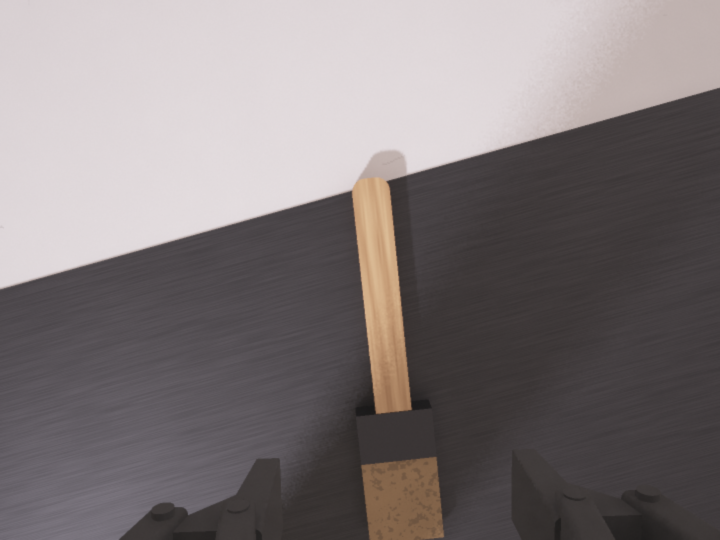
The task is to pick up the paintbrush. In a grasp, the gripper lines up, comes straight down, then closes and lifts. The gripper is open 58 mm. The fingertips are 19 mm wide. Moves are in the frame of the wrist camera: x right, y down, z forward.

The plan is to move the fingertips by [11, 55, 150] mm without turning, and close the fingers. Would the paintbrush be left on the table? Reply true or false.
true

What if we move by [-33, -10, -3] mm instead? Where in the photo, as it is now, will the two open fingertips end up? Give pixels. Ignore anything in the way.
[146, 457] and [382, 448]

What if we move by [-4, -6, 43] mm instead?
[287, 425] and [466, 418]

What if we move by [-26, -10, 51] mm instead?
[225, 406] and [396, 400]

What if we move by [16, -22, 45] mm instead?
[349, 373] and [526, 367]
